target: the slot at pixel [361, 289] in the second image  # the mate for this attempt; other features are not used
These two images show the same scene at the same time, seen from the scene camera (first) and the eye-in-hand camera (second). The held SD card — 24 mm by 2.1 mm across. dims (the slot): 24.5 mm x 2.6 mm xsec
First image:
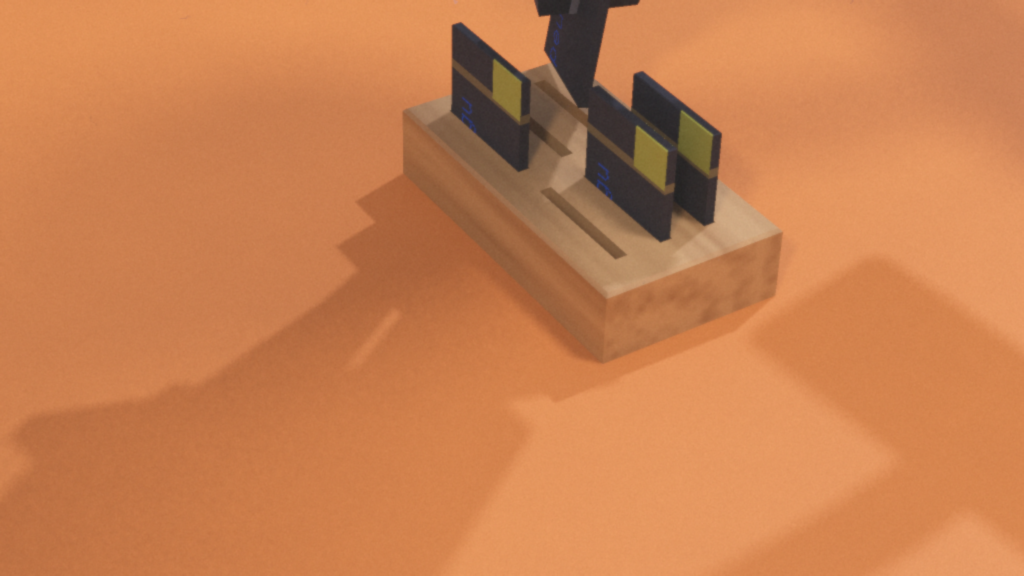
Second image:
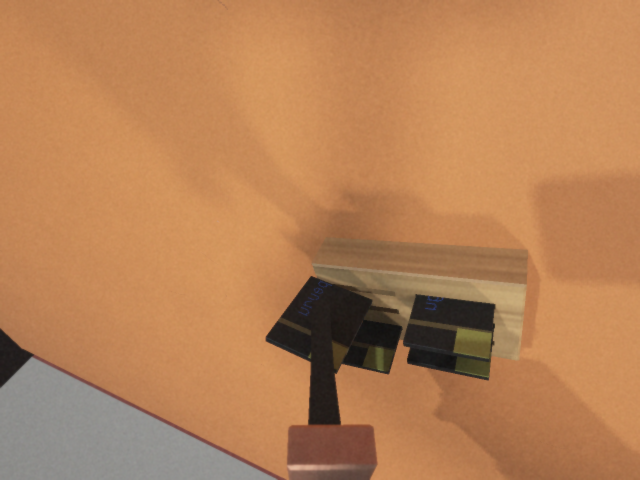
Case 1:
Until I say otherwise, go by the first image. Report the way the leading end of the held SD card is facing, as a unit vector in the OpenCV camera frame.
[-0.16, 0.84, 0.52]

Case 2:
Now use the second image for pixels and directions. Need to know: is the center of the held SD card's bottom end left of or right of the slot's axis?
Left

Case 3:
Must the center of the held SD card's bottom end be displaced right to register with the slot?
Yes

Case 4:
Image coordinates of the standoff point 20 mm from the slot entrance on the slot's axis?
(343, 335)

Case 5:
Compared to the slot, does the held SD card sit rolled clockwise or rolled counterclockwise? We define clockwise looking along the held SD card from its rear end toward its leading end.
Clockwise

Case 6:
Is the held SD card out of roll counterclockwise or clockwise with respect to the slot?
Clockwise

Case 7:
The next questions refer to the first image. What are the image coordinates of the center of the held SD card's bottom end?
(565, 79)

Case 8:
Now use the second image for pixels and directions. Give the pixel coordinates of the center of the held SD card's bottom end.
(341, 289)

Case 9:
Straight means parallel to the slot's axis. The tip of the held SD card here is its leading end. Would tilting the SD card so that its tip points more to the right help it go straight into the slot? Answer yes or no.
no

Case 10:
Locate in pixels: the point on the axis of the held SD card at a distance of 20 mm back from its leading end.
(317, 327)

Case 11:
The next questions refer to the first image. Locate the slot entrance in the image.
(573, 110)

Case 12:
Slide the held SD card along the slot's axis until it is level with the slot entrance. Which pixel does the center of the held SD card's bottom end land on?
(564, 91)

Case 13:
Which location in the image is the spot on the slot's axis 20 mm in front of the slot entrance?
(578, 20)

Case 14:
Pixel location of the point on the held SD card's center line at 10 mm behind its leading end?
(574, 33)

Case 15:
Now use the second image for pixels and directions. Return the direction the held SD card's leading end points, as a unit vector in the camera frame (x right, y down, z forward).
[0.42, -0.52, 0.74]

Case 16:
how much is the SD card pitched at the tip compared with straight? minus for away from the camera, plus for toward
-8.8°

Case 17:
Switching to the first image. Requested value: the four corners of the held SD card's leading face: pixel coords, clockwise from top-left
(543, 51), (553, 51), (588, 108), (577, 108)

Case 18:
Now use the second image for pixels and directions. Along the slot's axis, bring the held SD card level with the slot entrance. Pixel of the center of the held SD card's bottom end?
(343, 283)

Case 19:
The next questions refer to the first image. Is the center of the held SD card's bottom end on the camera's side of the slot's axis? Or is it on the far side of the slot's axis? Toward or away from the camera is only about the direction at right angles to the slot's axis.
Far side
